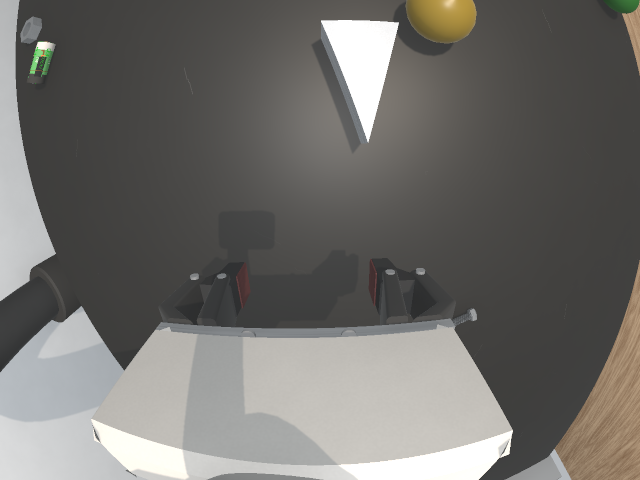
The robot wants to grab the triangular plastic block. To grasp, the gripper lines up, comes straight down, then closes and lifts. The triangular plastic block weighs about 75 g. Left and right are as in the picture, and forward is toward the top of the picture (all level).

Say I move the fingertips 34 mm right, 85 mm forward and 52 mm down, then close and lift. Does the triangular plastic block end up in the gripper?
Yes
